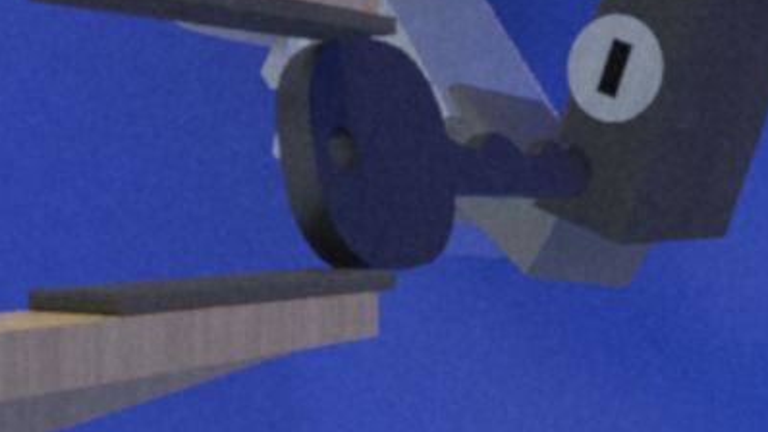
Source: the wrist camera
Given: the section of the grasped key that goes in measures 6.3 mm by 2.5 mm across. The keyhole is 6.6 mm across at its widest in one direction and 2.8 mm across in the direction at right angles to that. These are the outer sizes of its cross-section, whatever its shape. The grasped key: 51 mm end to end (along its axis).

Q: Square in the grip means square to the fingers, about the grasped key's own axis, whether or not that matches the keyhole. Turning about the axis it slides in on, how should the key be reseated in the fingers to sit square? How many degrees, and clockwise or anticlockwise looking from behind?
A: 11 degrees clockwise
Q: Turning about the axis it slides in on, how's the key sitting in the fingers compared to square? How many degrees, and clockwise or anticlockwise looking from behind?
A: 11 degrees anticlockwise
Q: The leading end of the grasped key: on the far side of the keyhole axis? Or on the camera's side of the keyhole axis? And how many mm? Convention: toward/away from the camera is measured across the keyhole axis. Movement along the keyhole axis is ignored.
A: 0.9 mm to the far side
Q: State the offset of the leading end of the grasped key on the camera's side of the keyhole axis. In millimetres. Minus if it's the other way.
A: -0.9
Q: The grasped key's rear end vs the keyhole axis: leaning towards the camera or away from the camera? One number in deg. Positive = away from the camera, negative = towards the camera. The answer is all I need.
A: -2
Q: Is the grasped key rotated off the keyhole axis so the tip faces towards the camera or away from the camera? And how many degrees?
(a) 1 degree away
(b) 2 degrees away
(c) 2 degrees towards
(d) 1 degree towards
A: b
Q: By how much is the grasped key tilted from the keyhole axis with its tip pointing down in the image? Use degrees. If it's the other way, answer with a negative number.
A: 1
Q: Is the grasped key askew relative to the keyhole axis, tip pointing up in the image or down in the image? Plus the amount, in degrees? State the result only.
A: 1 degree down
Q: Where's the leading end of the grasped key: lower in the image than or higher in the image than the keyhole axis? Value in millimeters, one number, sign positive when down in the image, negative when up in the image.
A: 11.9
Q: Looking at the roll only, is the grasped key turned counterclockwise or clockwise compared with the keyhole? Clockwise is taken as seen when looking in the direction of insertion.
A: Counterclockwise
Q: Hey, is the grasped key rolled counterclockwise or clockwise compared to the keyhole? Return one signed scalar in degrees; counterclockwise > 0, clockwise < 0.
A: 32
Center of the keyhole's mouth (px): (614, 68)
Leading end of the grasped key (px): (582, 170)
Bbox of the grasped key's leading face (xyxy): [571, 159, 593, 180]
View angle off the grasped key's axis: 27 degrees
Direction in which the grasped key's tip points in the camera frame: [0.45, 0.02, 0.89]
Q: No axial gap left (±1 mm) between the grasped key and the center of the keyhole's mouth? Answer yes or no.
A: No
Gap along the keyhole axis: 3.8 mm
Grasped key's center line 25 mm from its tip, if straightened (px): (458, 167)
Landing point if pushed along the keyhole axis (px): (598, 170)
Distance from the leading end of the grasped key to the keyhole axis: 11.9 mm
